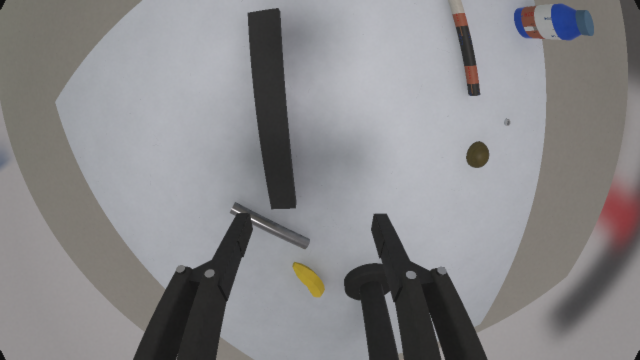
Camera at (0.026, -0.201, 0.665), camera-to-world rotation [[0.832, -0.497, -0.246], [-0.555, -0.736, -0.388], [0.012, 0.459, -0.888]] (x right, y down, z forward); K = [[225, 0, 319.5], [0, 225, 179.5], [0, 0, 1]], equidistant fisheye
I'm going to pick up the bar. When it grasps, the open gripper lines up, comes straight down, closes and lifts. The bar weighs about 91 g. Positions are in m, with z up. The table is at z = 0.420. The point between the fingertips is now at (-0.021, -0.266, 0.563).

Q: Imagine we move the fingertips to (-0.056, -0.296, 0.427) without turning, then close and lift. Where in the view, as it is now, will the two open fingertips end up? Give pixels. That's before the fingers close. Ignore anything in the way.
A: (275, 181) and (334, 181)

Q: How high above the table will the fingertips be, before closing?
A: 0.007 m

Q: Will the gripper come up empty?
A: Yes
